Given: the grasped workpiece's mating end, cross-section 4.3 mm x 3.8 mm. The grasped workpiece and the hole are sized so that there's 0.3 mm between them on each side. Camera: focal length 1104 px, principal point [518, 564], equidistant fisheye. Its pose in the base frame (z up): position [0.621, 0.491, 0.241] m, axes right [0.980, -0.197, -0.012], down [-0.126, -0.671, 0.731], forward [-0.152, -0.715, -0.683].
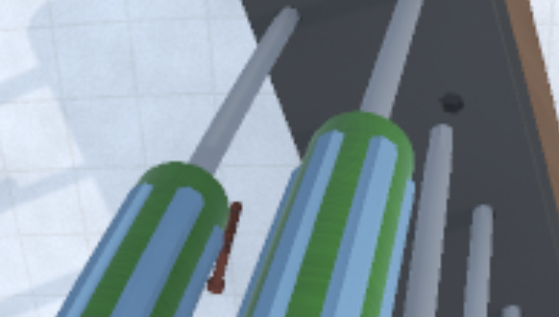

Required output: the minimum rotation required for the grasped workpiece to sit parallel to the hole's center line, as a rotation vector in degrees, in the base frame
[-2, 0, 0]
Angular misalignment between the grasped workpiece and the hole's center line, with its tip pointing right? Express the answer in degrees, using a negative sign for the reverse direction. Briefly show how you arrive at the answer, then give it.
Tip at [442, 133]
50 mm back along its center line: [423, 285]
If it were straight, that would be at [418, 278]
The difference has a component of 5.6 px right
At about 6.98 px/mm, that's 5.6 / 6.98 = 0.8 mm
Its back end leans asin(0.8 / 50) = 1° that way, so its tip points left
=> -1
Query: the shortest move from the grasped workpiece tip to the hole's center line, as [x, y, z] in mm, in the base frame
[-1.3, -5.3, 0.0]
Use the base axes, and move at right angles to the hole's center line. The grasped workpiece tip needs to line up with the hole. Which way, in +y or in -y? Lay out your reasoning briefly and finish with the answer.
Move right ≈ 0.7 mm, along [0.93, -0.37, 0.00]
Move away from the camera ≈ 5.4 mm, along [-0.37, -0.93, 0.00]
y: 0.7 × -0.37 + 5.4 × -0.93 = -5.3 mm
=> -y
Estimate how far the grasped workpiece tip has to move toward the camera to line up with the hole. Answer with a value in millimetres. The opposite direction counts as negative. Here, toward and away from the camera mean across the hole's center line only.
-5.4
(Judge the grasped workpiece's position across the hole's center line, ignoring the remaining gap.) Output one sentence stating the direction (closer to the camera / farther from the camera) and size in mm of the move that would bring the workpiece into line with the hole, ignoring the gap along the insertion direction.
Move it 5.4 mm farther from the camera.
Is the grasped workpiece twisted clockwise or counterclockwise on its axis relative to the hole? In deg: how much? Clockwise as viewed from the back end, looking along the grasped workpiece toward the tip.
Unclear from this view: probably between 24° clockwise and 11° counterclockwise. I'd look again from closer, or from another side.
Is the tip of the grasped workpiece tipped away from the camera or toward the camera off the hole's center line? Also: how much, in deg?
Toward, 1°
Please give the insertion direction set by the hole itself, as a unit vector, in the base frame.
[0.00, 0.00, -1.00]
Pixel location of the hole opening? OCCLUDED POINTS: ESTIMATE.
[451, 104]
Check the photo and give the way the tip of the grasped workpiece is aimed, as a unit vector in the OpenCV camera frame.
[0.00, -0.75, 0.66]
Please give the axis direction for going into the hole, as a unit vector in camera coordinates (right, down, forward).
[0.01, -0.73, 0.68]
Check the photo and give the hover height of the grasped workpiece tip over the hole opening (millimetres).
26.4 mm
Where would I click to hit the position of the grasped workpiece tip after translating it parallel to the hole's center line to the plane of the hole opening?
[451, 79]
